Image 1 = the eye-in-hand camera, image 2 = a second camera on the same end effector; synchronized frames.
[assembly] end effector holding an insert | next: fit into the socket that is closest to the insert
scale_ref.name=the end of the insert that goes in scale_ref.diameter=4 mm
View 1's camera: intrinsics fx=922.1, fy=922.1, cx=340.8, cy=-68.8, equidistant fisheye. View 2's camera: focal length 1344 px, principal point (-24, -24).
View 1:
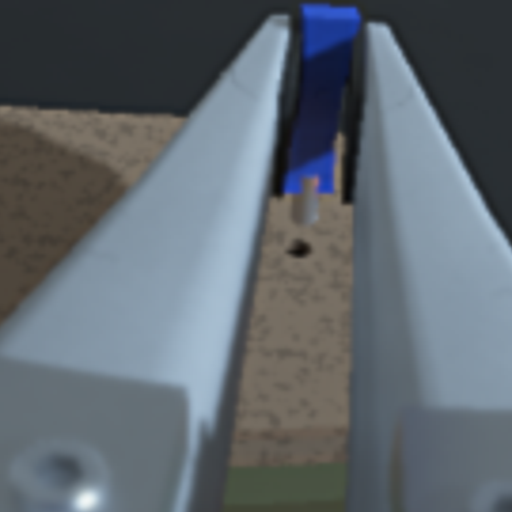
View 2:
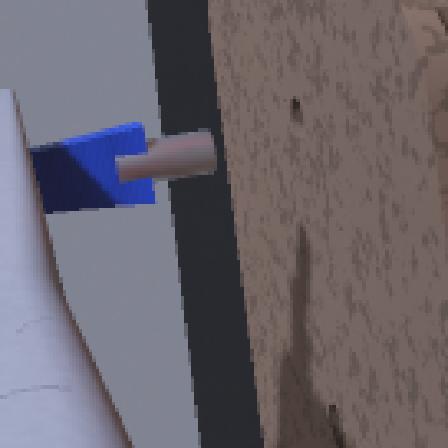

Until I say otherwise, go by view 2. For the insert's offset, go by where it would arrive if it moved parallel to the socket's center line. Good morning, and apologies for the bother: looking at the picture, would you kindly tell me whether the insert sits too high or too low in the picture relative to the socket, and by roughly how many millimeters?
Too low, by 2 mm
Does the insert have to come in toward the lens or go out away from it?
out
